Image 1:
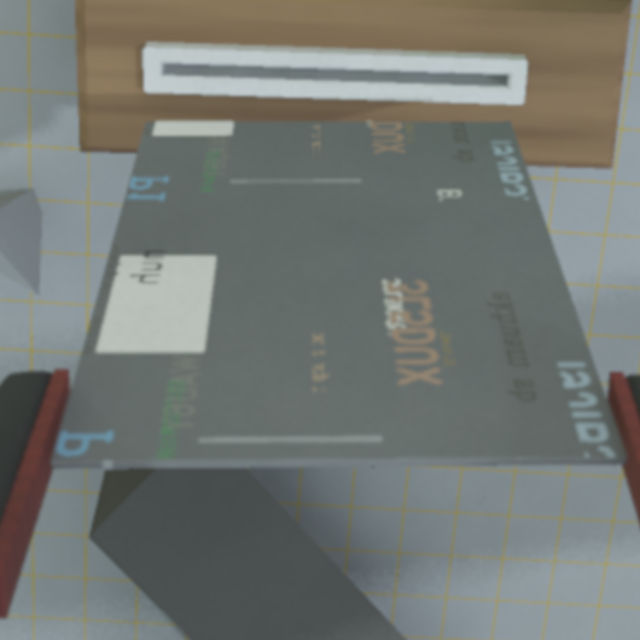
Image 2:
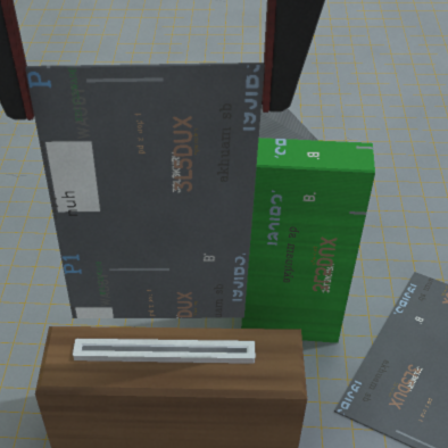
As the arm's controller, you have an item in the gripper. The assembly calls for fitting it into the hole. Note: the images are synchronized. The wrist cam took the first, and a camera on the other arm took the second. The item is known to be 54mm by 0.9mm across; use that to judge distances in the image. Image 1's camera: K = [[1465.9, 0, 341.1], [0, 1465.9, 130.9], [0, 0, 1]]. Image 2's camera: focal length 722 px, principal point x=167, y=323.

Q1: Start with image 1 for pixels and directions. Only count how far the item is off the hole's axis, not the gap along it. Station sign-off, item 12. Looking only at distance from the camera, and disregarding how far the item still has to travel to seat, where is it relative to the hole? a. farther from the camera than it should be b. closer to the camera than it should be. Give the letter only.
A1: a
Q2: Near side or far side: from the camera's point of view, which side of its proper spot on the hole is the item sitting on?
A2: Far side
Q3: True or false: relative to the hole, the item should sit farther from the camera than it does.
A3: False
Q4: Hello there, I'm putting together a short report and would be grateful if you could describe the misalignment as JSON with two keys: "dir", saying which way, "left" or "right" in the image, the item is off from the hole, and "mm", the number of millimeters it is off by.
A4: {"dir": "left", "mm": 1}
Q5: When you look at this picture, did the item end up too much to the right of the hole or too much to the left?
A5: left
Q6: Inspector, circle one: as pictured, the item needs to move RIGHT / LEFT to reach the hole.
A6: Right
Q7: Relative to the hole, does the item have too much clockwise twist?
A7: No.
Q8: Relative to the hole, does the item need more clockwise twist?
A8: Yes.
